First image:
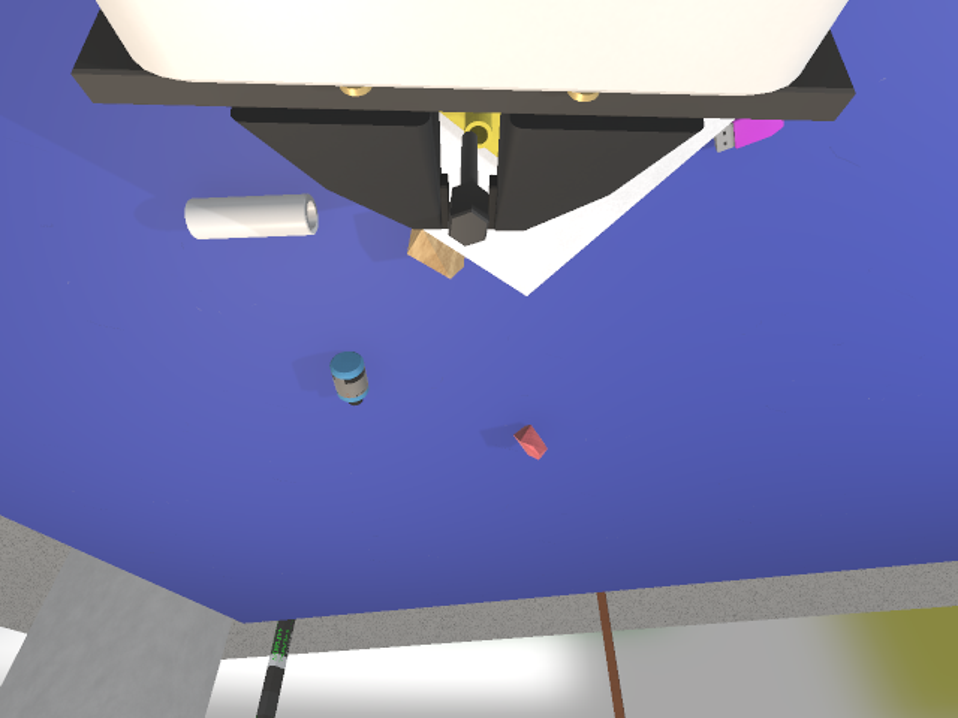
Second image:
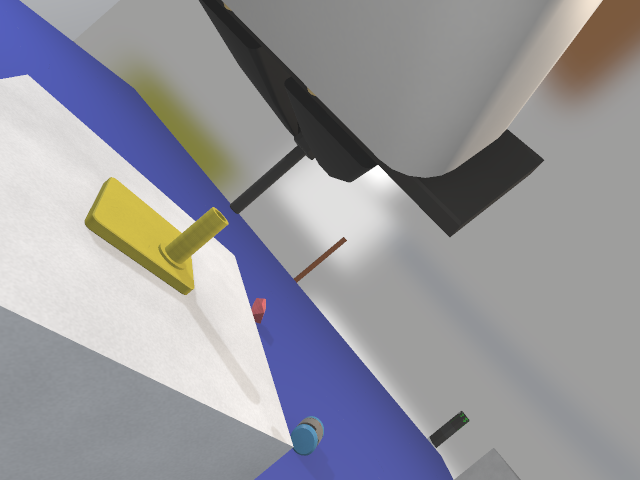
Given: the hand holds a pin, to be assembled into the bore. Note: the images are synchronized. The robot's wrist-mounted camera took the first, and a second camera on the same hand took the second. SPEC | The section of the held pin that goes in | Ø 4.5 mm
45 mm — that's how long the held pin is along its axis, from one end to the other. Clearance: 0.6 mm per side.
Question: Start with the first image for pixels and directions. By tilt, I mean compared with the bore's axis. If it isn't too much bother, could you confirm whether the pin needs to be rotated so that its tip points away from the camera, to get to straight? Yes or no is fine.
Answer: No
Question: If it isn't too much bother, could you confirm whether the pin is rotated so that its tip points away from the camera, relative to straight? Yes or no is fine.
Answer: Yes
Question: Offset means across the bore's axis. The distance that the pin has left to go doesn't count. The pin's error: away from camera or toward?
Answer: Toward the camera.
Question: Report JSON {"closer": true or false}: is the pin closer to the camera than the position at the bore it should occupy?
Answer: {"closer": true}
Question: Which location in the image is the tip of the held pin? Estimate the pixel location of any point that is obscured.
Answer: (469, 138)
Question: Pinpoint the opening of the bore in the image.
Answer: (478, 135)
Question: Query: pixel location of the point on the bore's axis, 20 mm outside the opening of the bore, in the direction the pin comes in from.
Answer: (478, 170)
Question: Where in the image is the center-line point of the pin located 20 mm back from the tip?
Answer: (469, 173)
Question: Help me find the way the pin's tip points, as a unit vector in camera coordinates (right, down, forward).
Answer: [-0.01, -0.74, 0.68]
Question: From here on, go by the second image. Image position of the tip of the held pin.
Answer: (233, 210)
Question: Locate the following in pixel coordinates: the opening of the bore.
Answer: (220, 215)
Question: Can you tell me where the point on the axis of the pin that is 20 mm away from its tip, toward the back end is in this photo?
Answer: (275, 172)
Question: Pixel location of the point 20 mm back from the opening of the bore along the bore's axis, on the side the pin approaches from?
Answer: (262, 179)
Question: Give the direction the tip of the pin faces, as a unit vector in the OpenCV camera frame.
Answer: [-0.76, 0.65, 0.05]
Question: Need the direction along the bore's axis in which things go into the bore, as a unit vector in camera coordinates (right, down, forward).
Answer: [-0.77, 0.64, 0.02]
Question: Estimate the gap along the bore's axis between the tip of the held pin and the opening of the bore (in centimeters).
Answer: 0.52
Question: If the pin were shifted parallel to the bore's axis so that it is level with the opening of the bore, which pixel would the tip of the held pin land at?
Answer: (222, 219)
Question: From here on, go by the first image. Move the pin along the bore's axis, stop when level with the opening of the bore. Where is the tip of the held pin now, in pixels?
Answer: (469, 129)
